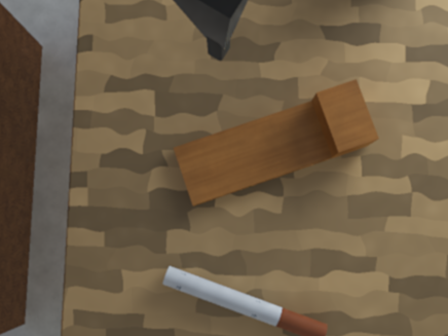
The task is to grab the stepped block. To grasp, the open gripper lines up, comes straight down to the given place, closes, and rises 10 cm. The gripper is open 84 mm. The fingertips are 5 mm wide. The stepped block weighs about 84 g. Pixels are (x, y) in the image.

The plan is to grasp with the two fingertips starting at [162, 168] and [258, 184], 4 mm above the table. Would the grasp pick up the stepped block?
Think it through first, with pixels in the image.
Way in: a finger hits the stepped block at [260, 179].
Answer: No
